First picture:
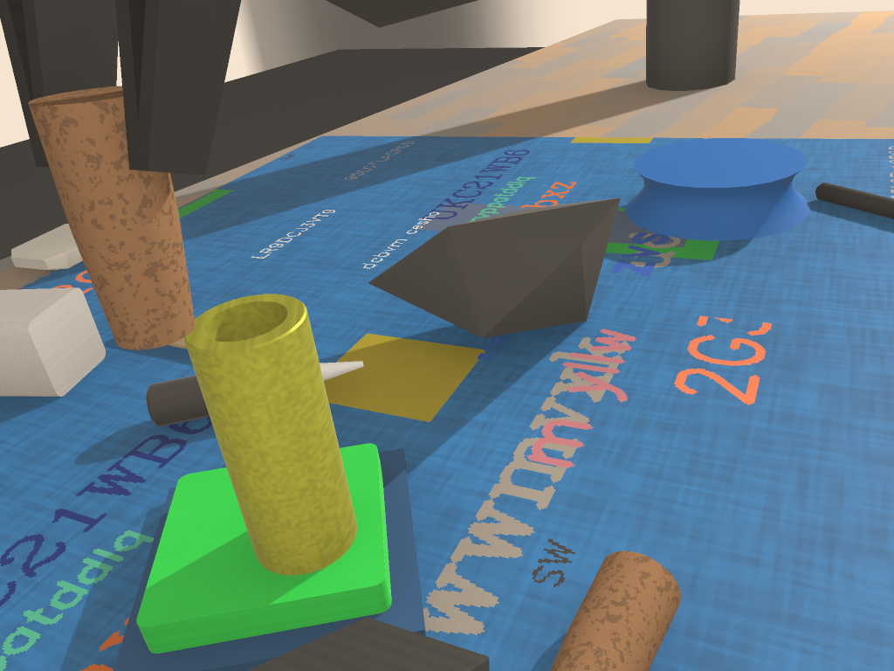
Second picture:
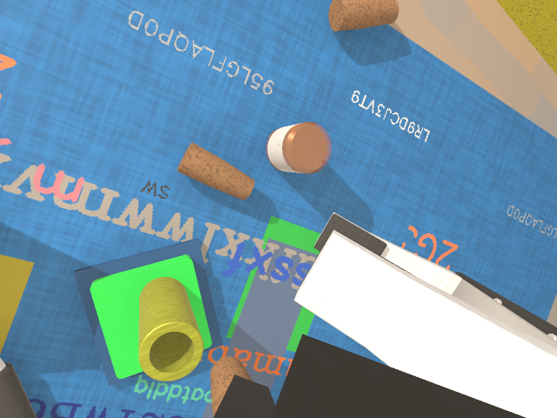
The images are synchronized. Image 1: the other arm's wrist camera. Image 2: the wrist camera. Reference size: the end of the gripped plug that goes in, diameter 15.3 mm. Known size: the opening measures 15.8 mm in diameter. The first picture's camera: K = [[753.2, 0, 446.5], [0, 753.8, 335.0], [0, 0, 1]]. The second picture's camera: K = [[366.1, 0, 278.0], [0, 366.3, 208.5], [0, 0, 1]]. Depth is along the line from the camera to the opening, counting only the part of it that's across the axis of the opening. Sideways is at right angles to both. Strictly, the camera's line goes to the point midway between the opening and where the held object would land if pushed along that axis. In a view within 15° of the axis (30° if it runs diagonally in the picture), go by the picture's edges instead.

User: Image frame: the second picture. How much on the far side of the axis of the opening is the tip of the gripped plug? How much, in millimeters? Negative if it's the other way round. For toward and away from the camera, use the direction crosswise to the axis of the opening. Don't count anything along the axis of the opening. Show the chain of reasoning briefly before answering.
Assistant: The second picture: tip at [227, 373], opening at [172, 352]
The first picture: tip at [156, 332], opening at [245, 320]
Let g be the gap along the axis, d the offset away from the second picture's camera, and s the offset to the right in the second picture
s ≈ 16.3 mm
In the second picture it looks 11.9 mm out along the axis: 0.47 g + 0.87 d - 0.1 s = 11.9
In the first picture it looks 1.8 mm out along the axis: 0.91 g + 0.08 d - 0.41 s = 1.8
Solving: g = 8.4 mm, d = 11.0 mm
=> 11.0
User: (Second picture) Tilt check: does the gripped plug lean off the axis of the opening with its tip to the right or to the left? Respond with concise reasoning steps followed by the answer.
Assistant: Tip at [227, 373]
10 mm back along its center line: [232, 388]
If it were straight, that would be at [233, 389]
The difference has a component of 1.4 px to the left
At about 3.08 px/mm, that's 1.4 / 3.08 = 0.5 mm
Its rear end leans asin(0.5 / 10) = 3° that way, so its tip points to the right
=> Right
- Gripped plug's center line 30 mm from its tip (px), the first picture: [105, 145]
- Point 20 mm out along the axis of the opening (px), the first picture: [217, 219]
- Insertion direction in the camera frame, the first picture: [0.12, 0.87, 0.48]
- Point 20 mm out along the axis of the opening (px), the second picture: [177, 383]
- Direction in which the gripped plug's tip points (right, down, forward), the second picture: [-0.30, -0.09, 0.95]
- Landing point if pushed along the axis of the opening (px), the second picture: [222, 361]
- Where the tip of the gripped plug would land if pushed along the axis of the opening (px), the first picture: [171, 375]
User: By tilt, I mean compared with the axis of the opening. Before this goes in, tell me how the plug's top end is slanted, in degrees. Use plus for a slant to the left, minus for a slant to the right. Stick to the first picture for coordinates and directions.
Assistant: -3°
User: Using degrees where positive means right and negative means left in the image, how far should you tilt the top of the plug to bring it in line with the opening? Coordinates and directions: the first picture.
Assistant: -3°
